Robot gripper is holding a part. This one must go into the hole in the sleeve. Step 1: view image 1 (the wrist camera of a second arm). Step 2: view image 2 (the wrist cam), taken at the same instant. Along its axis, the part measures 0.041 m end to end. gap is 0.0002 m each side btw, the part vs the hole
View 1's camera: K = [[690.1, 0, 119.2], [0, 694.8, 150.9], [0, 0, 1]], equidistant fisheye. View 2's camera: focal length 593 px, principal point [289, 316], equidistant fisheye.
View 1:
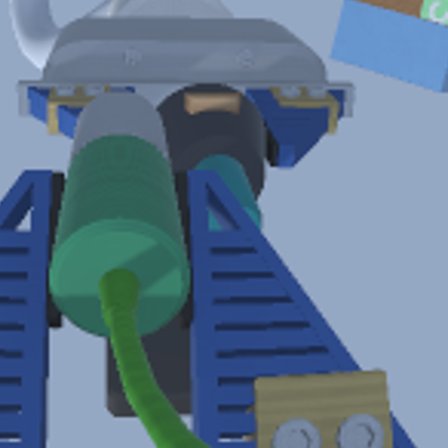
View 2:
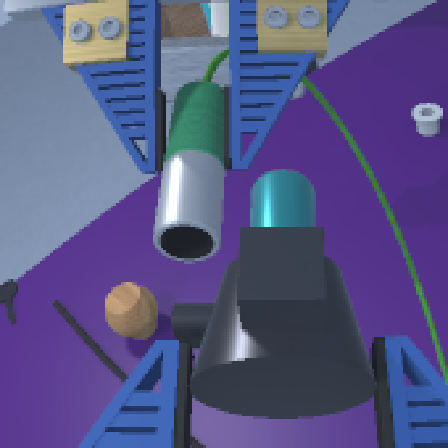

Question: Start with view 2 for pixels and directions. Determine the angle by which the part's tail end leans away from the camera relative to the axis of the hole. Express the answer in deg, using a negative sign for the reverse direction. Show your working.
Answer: Tip at [282, 186]
30 mm back along its center line: [282, 327]
If it were straight, that would be at [286, 322]
The difference has a component of 5.9 px further from the camera
At about 2.99 px/mm, that's 5.9 / 2.99 = 2.0 mm
Its tail end leans asin(2.0 / 30) = 4° that way, so its tip points nearer to the camera
Answer: 4
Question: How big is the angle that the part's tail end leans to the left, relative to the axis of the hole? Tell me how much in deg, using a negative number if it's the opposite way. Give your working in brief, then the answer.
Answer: Tip at [282, 186]
30 mm back along its center line: [282, 327]
If it were straight, that would be at [286, 322]
The difference has a component of 2.3 px to the left
At about 6.0 px/mm, that's 2.3 / 6.0 = 0.4 mm
Its tail end leans asin(0.4 / 30) = 1° that way, so its tip points to the right
Answer: 1
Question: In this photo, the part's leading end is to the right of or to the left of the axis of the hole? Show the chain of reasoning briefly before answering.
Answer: Tip at [282, 186], hole at [186, 243]
Gap along the axis ≈ 2.0 mm
Pushed straight in, it lands at [282, 179]
Its miss has a component of 92.9 px to the right
Scale that way ≈ 4.79 px/mm
Offset = 92.9 / 4.79 = 19.4 mm
Answer: right
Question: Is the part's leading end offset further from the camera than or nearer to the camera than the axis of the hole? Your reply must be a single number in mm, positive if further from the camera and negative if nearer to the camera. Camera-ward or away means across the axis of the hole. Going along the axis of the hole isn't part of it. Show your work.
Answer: View 2: tip at [282, 186], hole at [186, 243]
View 1: tip at [233, 229], hole at [119, 132]
Let g be the gap along the axis, d the offset away from view 2's camera, and s the offset to the right in view 2
s ≈ 19.4 mm
In view 2 it looks -12.6 mm out along the axis: 0.8 g + 0.6 d - 0.05 s = -12.6
In view 1 it looks -18.2 mm out along the axis: 0.33 g + 0.94 d + 0.1 s = -18.2
Solving: g = 2.1 mm, d = -22.2 mm
Answer: -22.2
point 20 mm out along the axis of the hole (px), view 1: [119, 100]
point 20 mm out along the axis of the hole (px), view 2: [180, 321]
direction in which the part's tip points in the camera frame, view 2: [-0.01, -0.90, 0.44]
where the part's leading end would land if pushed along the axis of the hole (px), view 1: [235, 234]
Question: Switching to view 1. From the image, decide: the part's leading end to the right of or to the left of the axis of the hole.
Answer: right
